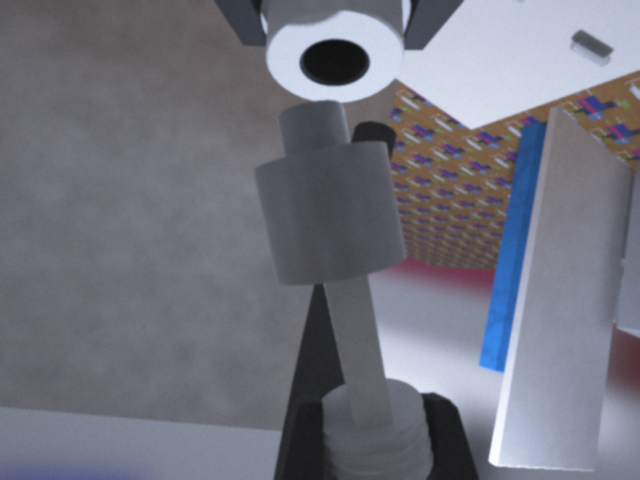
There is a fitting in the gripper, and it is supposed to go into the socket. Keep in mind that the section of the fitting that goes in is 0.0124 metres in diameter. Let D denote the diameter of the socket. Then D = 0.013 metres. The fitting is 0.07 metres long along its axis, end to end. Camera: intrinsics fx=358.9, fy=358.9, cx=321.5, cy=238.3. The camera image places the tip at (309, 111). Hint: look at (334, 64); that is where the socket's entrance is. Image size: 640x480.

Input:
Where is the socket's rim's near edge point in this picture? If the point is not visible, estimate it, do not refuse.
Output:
(336, 41)

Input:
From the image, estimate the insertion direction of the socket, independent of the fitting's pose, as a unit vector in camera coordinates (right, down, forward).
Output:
[0.01, -0.98, 0.20]

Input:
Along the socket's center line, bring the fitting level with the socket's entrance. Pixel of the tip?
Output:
(311, 48)

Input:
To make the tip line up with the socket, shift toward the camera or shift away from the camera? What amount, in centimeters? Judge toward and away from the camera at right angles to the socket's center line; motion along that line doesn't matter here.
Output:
Away, 0.46 cm

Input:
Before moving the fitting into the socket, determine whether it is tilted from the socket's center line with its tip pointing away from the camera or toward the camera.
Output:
Toward

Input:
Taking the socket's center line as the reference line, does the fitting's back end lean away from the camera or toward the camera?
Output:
Away

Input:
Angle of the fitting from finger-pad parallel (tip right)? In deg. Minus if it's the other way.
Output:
-14.5
